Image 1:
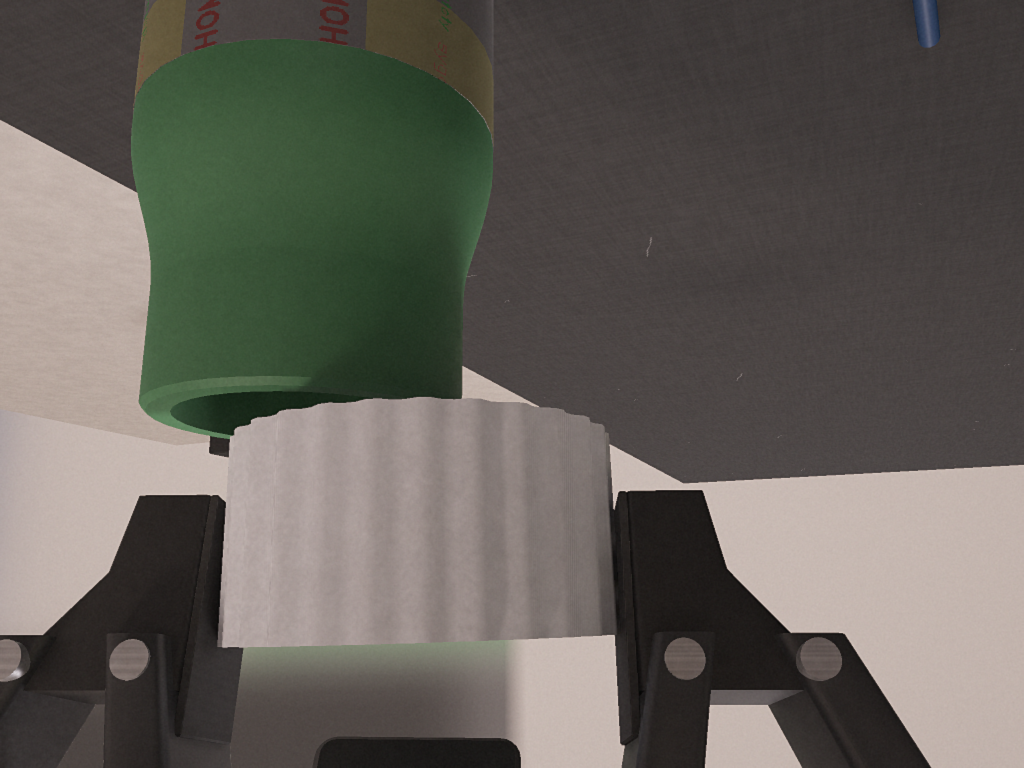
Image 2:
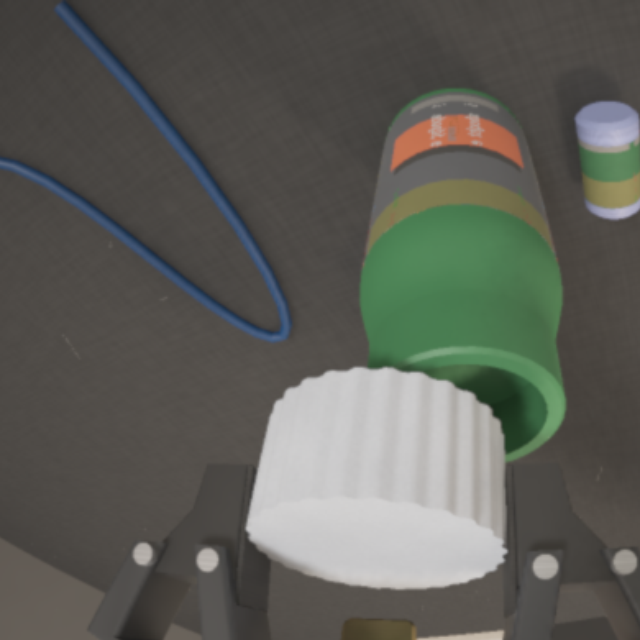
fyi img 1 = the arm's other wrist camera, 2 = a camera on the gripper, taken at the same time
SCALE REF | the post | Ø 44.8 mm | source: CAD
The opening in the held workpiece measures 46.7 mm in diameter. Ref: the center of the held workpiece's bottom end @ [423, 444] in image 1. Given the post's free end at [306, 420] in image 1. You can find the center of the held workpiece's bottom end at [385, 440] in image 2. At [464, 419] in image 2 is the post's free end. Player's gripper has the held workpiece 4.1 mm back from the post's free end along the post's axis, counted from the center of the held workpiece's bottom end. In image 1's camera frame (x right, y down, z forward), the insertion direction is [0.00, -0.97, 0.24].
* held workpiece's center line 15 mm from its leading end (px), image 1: [423, 554]
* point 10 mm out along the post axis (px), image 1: [302, 490]
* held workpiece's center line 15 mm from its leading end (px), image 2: [380, 502]
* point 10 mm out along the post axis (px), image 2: [465, 457]
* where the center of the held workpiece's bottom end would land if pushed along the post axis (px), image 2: [387, 425]
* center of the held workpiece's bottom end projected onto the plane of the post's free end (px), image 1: [424, 416]
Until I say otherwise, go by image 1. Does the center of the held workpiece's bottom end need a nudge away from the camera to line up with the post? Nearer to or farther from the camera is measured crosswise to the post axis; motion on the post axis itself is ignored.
yes
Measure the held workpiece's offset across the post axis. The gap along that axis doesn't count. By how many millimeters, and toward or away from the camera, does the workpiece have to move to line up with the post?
5.7 mm away from the camera.
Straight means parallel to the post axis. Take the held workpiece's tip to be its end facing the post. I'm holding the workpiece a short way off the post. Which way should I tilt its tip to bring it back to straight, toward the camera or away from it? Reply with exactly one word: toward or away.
toward
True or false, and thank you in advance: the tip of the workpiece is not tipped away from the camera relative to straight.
False
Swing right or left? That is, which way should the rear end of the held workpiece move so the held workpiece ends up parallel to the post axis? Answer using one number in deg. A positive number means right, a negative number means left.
-1.1
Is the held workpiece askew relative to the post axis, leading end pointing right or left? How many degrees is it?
1.1° left
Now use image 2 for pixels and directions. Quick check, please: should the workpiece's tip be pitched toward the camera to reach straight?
No
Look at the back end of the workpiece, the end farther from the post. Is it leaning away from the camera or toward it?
Away
